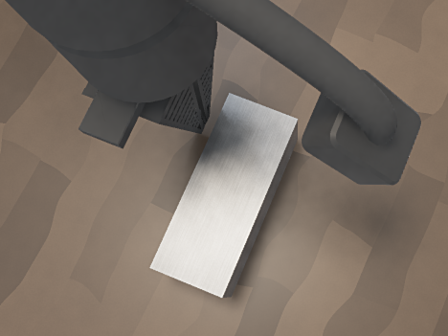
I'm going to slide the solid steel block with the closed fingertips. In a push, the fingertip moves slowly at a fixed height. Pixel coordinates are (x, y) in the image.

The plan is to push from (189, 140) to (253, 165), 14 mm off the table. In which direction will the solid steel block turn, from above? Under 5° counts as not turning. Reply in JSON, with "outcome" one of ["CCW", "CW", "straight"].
{"outcome": "CW"}
